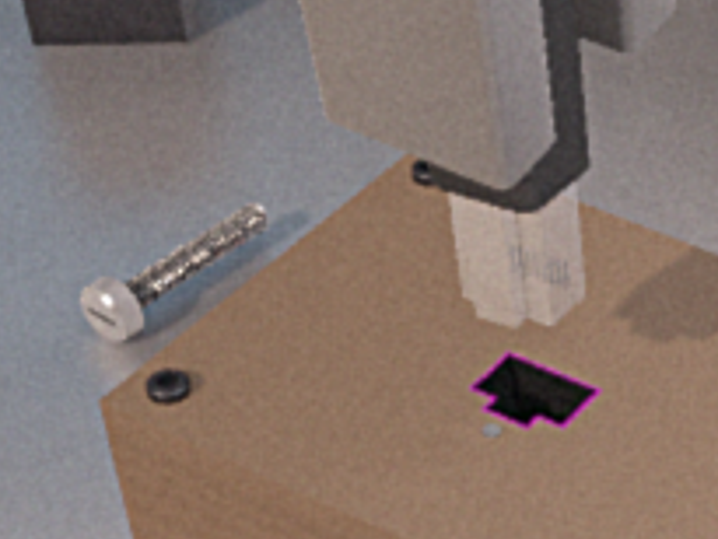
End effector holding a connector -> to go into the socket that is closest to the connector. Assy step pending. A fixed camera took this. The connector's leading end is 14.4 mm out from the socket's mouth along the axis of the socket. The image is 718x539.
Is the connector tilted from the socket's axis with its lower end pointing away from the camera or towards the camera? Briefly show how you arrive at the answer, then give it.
If it were straight, the connector would be seen about 52° from end-on
It's seen about 57° from end-on
Its upper end leans 57 - 52 = 5° away from the camera, so its lower end points towards the camera
So: Towards
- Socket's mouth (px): (535, 389)
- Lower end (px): (524, 298)
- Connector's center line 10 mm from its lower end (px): (515, 218)
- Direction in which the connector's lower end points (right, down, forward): [0.01, 0.74, 0.67]
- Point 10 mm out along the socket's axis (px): (531, 320)
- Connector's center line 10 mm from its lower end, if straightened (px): (519, 223)
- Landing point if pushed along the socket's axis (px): (530, 399)
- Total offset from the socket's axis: 1.8 mm
